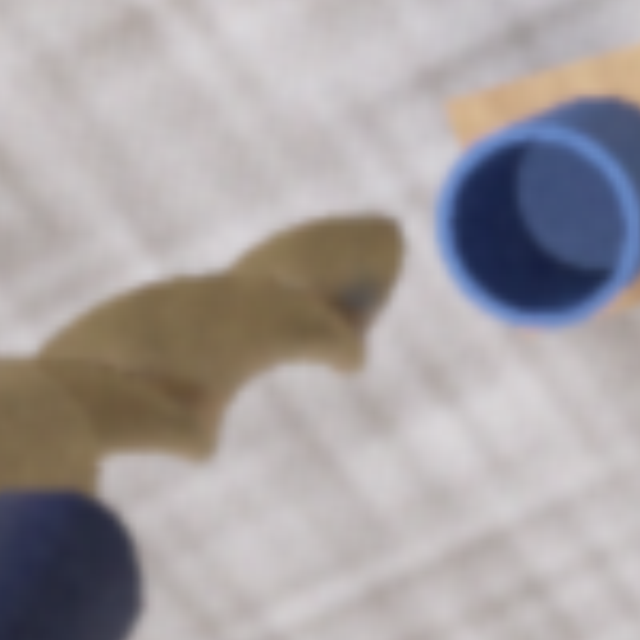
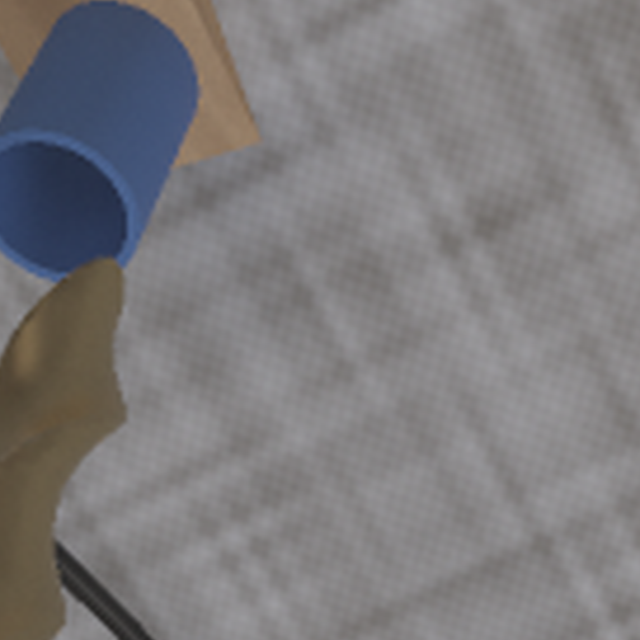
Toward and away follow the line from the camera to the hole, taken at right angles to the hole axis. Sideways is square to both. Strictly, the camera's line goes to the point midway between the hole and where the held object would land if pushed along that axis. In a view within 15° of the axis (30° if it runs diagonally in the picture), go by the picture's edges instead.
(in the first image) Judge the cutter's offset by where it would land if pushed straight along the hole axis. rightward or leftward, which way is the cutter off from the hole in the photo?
leftward
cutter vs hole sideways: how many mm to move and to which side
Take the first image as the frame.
9.2 mm, right
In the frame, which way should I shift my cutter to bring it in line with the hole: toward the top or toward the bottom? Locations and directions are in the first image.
top
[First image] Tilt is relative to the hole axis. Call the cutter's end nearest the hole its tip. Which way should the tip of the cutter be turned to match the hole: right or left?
Left
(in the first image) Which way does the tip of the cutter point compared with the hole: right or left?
Right
